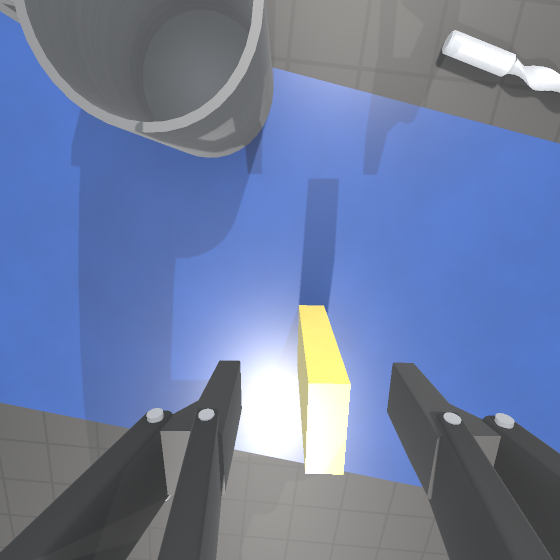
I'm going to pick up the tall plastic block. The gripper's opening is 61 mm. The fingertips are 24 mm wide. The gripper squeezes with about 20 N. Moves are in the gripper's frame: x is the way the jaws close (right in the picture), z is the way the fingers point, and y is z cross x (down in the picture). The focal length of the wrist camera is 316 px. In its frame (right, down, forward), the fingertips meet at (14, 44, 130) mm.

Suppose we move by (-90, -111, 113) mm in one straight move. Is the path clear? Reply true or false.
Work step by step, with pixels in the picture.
Path of the gripper's tip: (315, 387) to (169, 136)
Height above the table: 109 mm to -4 mm
After 146 mm, a finger hits the mug at (201, 115).
Answer: false
